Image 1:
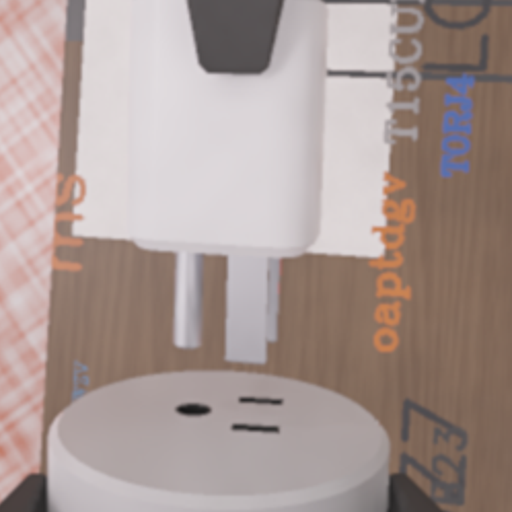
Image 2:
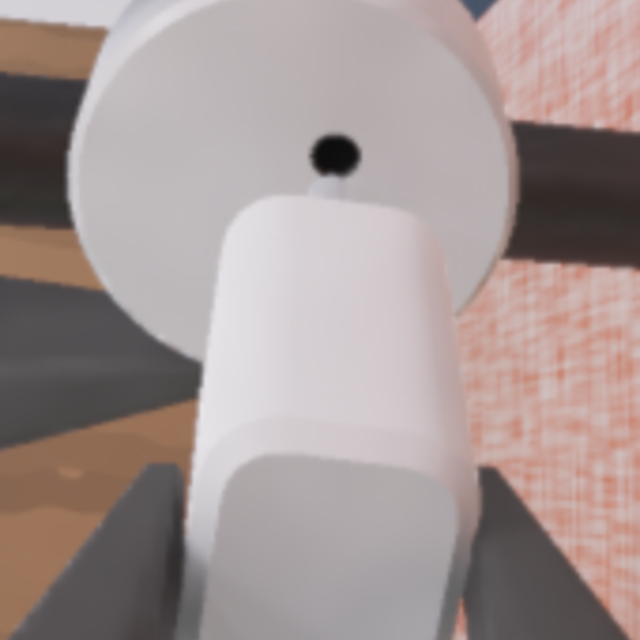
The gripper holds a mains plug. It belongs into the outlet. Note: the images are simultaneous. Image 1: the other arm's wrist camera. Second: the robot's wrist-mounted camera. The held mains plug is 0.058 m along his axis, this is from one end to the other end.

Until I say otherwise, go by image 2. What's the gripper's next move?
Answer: Roll the mains plug 5° counterclockwise, as seen from its rear end. Move the mains plug 1 mm right and 1 mm to the far side. Then push it straight in.
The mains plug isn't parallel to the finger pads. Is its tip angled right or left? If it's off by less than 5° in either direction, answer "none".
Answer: none
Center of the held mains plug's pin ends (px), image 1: (222, 348)
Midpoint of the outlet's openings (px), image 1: (228, 411)
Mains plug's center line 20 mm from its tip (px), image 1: (225, 229)
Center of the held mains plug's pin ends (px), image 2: (321, 238)
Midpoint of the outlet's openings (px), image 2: (332, 200)
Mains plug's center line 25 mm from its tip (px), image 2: (322, 362)
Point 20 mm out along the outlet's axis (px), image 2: (333, 287)
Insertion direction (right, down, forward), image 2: [0.02, -0.30, 0.95]
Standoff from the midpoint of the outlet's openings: 11 mm
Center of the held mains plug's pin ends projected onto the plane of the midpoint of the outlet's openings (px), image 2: (321, 191)
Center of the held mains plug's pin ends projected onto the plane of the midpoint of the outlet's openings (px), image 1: (220, 414)
